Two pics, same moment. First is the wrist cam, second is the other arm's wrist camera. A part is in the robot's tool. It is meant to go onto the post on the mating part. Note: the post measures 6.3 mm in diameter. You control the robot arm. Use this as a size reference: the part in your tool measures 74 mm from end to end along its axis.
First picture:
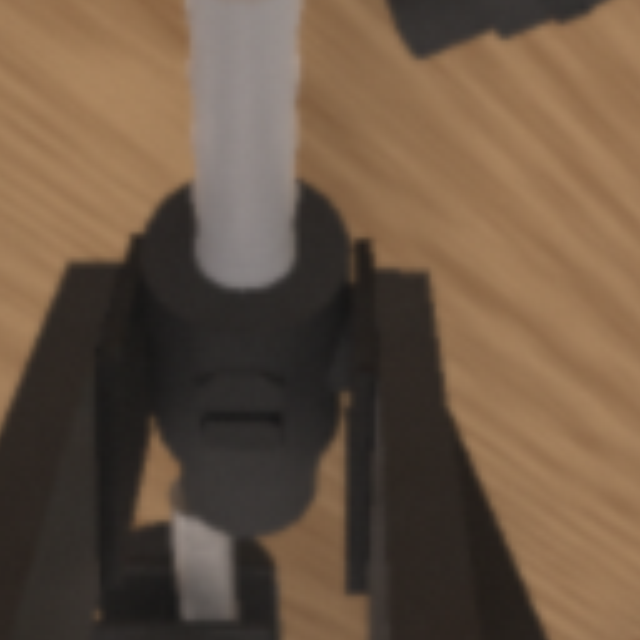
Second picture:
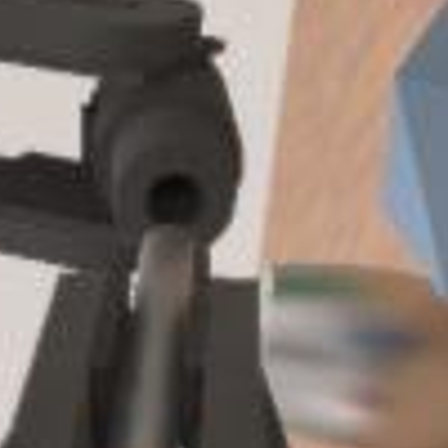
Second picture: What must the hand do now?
Swing the part's tail end 5° to the right, pivoting on its leading end. Move the part 5.3 mm away from the viewer. Then slide it straight on.
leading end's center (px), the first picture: (249, 480)
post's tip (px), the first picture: (198, 494)
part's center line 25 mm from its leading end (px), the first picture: (246, 342)
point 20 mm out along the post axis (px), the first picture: (188, 373)
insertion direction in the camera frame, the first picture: [-0.07, 0.56, 0.83]
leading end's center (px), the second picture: (174, 201)
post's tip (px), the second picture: (168, 250)
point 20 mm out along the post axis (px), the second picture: (175, 197)
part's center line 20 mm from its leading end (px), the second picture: (167, 148)
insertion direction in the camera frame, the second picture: [0.07, 0.46, -0.88]
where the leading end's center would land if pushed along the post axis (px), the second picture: (174, 206)
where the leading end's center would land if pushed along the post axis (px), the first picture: (249, 491)

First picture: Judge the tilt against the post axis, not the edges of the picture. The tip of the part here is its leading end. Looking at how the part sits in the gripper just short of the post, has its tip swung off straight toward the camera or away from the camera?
Its tip has swung 5° away from the camera.

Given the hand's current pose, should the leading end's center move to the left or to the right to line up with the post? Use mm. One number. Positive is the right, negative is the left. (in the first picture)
-5.3
